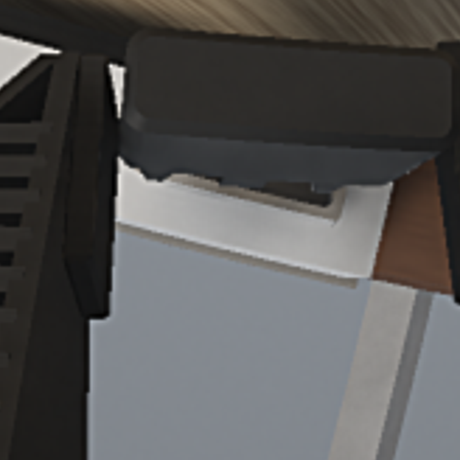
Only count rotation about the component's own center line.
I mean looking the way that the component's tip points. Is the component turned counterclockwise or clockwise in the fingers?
clockwise

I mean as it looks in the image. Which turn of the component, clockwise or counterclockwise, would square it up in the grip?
counterclockwise

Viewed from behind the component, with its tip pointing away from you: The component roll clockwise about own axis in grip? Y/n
yes

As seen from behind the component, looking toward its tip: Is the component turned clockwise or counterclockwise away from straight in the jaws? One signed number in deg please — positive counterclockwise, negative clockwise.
-5
